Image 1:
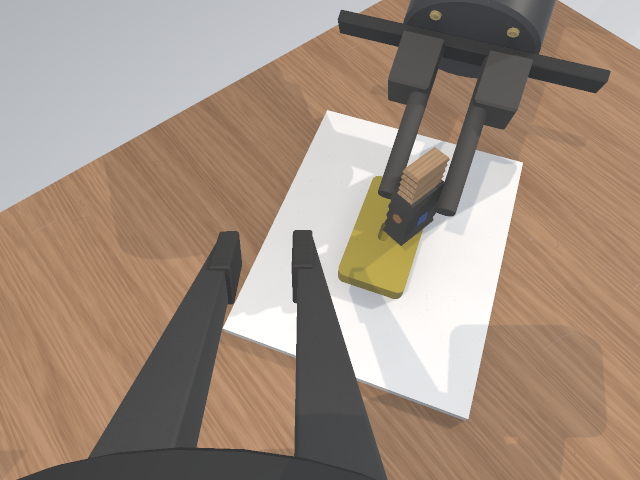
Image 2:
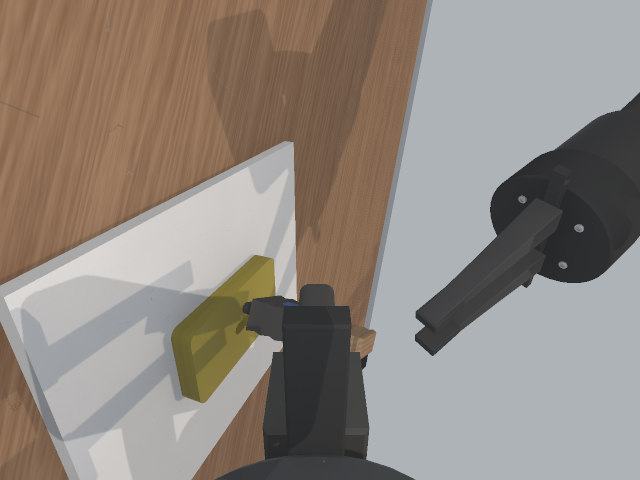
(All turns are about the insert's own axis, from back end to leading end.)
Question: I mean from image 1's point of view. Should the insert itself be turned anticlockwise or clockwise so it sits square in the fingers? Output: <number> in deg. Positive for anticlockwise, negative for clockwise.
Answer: 29
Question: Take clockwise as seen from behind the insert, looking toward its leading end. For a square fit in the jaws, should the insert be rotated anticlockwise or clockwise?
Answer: Anticlockwise
